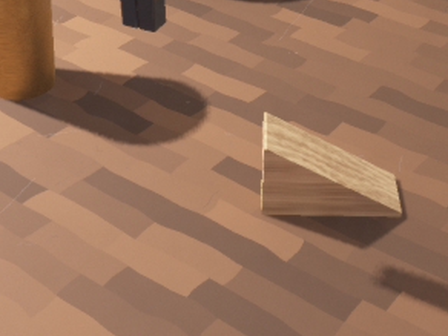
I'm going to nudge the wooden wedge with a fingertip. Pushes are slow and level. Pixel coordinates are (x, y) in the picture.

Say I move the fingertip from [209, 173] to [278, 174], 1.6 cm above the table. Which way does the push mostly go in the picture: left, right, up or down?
right

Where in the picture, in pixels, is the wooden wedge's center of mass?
[311, 174]

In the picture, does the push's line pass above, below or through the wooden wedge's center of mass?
Through it

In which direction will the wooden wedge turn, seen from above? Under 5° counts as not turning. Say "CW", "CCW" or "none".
none
